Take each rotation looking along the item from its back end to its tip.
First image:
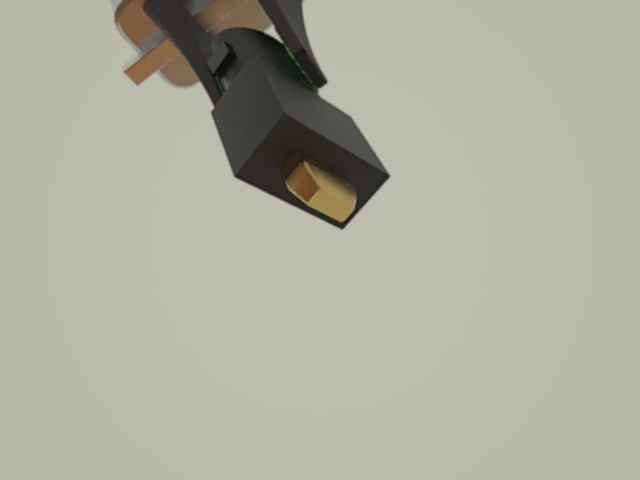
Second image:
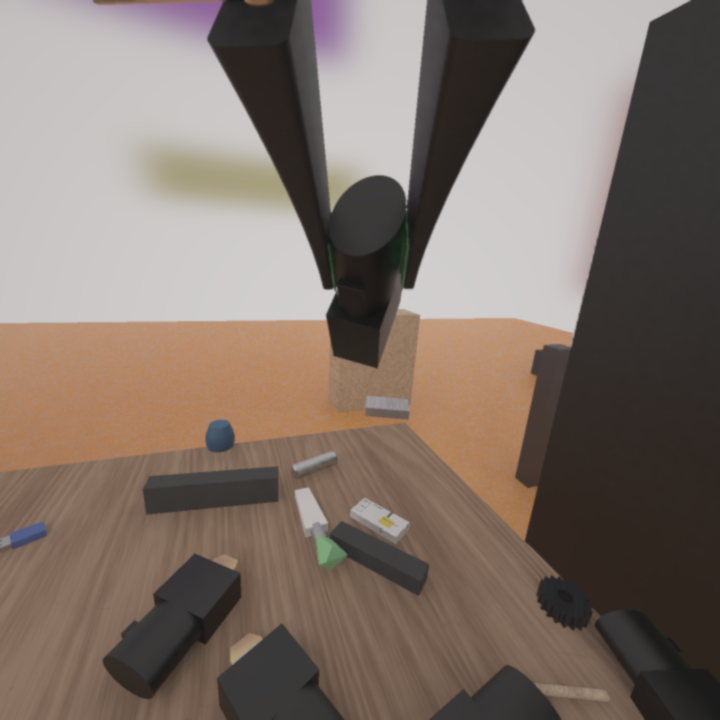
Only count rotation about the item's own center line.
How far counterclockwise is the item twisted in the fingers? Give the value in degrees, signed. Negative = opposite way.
-18

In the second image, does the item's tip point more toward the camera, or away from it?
away

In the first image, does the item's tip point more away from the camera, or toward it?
toward
